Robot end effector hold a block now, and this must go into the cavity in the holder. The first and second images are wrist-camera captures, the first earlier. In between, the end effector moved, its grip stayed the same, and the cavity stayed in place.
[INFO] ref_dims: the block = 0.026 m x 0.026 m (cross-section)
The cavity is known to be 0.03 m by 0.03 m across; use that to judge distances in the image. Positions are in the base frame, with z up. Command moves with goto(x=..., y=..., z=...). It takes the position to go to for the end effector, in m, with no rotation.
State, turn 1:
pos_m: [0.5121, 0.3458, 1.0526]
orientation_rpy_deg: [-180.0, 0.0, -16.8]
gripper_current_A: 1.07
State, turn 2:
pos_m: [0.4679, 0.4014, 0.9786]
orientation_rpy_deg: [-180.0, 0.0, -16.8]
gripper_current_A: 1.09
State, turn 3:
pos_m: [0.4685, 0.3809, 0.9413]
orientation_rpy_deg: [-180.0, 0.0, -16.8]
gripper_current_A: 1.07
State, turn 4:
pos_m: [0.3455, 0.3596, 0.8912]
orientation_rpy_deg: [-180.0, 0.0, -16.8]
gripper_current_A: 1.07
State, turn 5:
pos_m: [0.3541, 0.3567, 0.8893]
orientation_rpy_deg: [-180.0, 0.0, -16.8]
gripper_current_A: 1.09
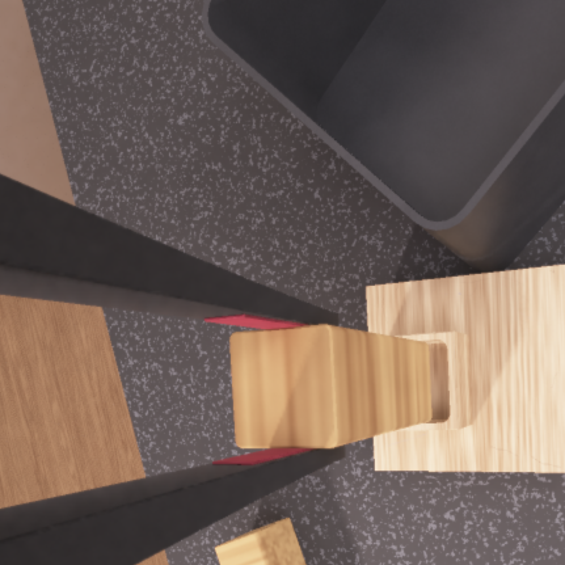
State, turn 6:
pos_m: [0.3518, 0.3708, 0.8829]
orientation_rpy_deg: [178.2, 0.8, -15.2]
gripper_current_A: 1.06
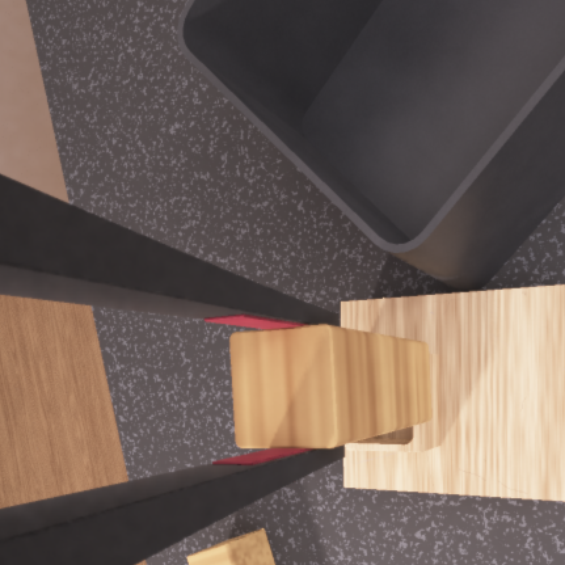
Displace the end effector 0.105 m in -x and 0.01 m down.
goto(x=0.2468, y=0.3708, z=0.8729)

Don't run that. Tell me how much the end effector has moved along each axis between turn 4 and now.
[0.0063, 0.0112, -0.0083]
